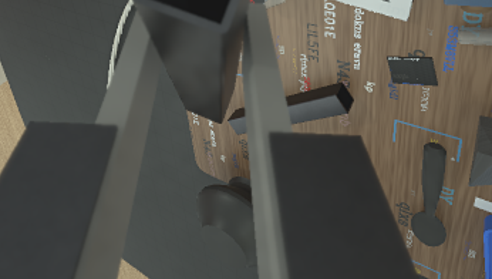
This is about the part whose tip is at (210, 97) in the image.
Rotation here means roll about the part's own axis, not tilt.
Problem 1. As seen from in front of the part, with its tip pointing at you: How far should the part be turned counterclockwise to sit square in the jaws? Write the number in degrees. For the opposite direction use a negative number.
-19

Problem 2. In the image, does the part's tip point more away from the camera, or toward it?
away

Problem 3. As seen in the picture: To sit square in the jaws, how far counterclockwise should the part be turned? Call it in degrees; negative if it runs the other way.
+19
